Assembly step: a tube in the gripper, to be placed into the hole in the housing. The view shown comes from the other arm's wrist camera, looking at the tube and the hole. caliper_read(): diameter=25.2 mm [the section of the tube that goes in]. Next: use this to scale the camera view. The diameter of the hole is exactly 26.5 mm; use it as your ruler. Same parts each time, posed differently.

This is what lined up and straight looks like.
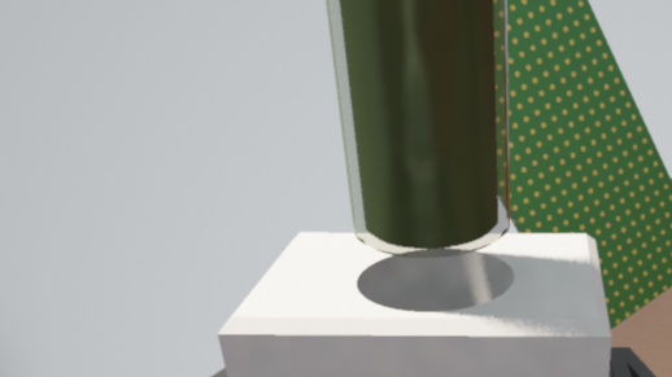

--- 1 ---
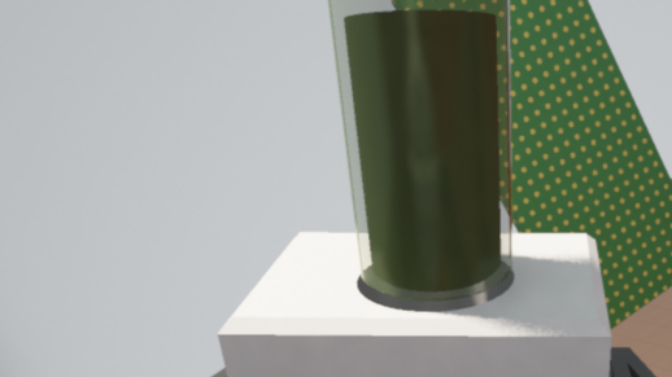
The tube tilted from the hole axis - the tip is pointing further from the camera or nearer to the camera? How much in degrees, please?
0°
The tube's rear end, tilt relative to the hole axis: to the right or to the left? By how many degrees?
0°
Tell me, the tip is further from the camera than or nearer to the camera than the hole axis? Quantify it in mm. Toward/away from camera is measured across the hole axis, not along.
nearer, 0.4 mm
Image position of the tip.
(437, 272)
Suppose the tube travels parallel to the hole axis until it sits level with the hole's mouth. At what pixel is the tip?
(438, 278)

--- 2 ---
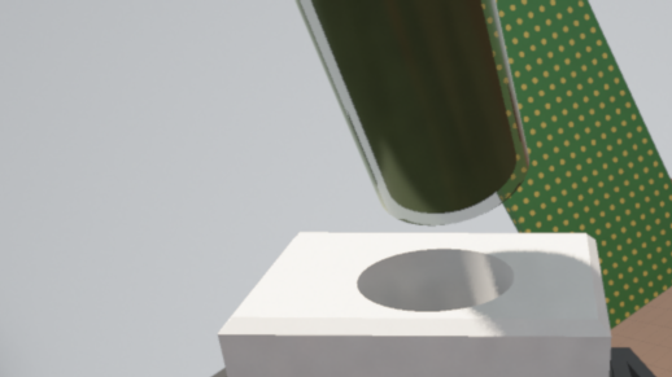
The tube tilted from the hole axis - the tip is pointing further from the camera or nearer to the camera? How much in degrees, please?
further, 20°
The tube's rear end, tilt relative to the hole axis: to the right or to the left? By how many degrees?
left, 12°
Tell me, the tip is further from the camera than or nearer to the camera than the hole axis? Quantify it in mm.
further, 3.1 mm
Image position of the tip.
(454, 178)
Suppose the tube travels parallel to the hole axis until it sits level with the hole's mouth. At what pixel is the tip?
(458, 268)

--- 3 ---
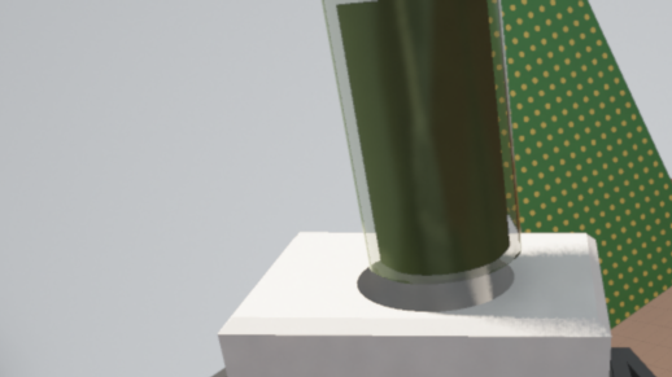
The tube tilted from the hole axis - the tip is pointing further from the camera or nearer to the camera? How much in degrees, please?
nearer, 5°
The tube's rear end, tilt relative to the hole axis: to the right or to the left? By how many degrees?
left, 4°
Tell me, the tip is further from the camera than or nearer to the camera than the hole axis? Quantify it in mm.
nearer, 1.4 mm
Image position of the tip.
(446, 260)
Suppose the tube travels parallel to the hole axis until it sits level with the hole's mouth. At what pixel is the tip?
(448, 280)

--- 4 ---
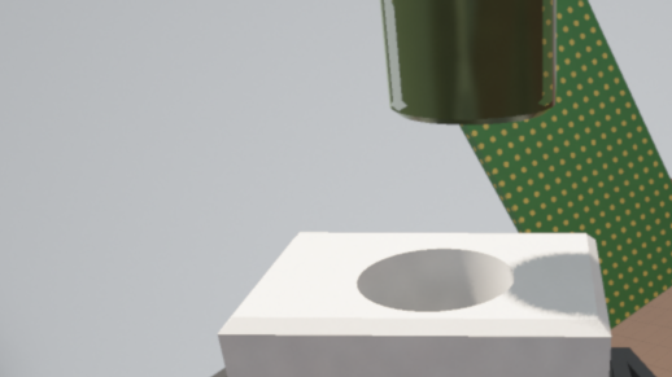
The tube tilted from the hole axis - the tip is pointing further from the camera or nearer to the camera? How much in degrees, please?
nearer, 1°
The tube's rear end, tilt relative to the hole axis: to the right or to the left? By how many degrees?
0°
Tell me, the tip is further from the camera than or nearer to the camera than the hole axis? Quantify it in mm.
further, 1.3 mm
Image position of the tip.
(473, 110)
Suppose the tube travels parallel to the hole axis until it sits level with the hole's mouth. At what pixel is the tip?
(479, 272)
